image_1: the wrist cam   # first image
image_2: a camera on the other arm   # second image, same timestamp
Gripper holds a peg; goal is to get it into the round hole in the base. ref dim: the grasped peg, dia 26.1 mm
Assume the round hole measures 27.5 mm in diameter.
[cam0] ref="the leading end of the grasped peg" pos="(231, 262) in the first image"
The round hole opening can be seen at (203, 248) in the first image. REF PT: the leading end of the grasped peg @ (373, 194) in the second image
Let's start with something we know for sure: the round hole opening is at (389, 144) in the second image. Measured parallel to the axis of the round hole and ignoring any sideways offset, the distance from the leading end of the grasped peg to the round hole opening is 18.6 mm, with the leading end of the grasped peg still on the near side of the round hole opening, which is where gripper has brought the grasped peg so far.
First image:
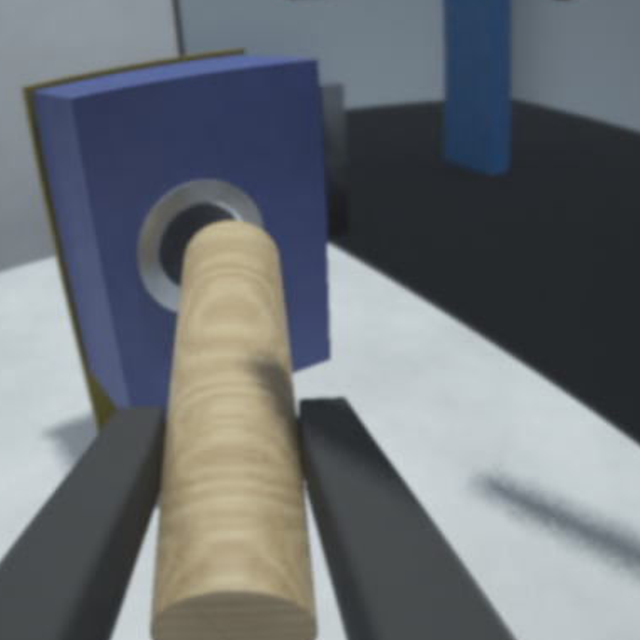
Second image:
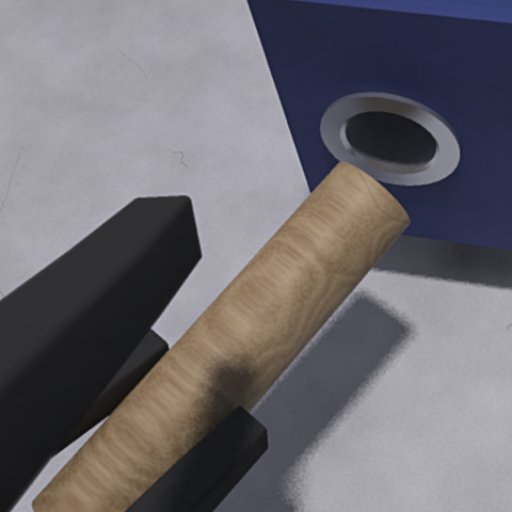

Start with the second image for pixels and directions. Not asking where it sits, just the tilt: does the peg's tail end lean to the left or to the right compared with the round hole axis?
Left

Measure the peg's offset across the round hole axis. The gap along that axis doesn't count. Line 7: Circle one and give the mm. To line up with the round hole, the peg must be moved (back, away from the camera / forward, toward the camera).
Back, away from the camera, 1.1 mm

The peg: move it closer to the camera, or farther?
Farther

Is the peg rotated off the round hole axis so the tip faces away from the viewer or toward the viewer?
Toward
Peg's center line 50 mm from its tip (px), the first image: (232, 377)
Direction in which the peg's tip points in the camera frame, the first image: [-0.02, -0.70, 0.72]
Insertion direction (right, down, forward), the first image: [-0.48, -0.48, 0.73]
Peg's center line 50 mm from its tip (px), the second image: (252, 332)
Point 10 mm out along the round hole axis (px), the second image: (382, 171)
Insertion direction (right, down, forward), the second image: [0.17, -0.84, 0.51]
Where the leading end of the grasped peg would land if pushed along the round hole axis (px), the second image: (388, 141)
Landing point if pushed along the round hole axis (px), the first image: (202, 245)

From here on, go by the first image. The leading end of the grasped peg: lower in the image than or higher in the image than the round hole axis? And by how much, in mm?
Higher, 0.7 mm

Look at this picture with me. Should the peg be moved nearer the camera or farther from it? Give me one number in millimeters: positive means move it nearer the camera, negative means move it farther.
-1.1 mm

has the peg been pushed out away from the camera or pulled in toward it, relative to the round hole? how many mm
pulled in toward the camera, 1.1 mm

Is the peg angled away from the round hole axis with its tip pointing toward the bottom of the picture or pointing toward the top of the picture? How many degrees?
Up, 25 deg

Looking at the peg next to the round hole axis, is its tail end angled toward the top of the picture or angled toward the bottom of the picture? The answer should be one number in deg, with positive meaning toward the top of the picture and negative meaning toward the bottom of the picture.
-25
